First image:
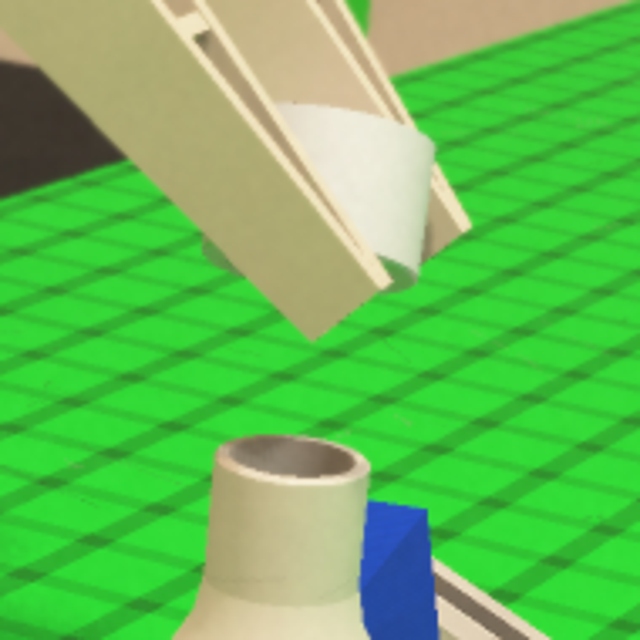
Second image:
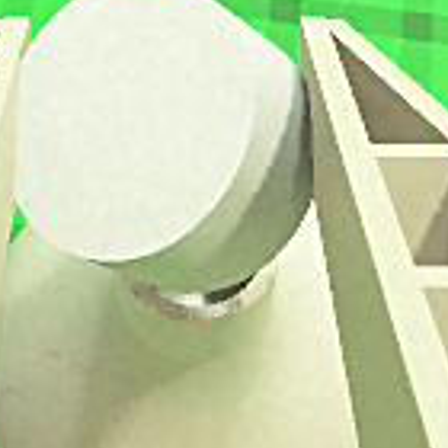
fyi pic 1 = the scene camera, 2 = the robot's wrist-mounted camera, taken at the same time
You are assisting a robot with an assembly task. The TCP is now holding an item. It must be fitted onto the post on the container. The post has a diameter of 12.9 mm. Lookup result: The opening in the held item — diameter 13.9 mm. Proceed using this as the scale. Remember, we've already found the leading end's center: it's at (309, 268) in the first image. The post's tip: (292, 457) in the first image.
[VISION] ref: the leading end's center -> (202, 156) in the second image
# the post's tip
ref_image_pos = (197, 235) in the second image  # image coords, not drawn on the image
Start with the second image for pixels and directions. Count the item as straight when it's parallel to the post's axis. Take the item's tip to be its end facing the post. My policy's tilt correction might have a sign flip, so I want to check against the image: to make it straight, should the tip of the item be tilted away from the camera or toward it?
The tip should be tilted toward the camera.
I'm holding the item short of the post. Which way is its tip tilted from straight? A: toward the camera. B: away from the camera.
B
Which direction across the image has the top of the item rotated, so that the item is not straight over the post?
Left
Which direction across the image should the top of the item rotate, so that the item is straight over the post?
Right
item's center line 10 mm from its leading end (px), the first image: (326, 151)
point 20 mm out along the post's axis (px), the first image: (314, 222)
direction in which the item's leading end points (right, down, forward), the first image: [-0.13, 0.95, -0.28]
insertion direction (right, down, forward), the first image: [-0.09, 0.98, 0.19]
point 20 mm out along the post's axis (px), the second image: (202, 133)
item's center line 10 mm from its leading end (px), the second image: (133, 117)
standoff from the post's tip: 16.2 mm
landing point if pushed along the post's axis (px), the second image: (198, 235)
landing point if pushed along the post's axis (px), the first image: (291, 457)
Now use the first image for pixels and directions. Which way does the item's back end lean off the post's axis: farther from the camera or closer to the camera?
farther
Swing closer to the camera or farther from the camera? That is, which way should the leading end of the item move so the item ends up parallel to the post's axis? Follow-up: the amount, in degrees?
farther, 27.2 degrees
